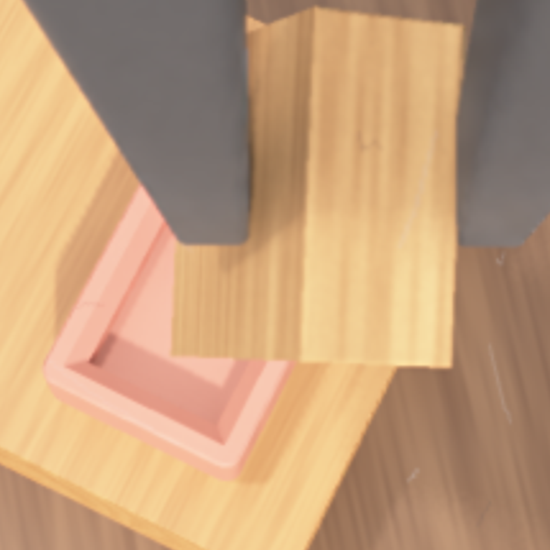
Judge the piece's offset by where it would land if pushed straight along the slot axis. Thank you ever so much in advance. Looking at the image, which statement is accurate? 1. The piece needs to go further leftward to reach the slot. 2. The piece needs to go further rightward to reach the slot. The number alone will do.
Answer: 1
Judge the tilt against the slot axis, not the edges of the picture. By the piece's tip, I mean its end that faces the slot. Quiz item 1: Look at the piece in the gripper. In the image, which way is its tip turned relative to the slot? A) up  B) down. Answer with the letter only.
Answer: A
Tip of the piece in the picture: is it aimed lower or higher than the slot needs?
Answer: higher
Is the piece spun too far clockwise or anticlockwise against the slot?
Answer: anticlockwise
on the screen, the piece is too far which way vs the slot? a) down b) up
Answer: a
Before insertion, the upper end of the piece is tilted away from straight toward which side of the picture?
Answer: Right
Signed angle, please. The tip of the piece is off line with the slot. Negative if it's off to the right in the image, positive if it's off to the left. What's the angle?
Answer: 22°
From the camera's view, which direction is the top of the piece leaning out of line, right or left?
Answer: Right
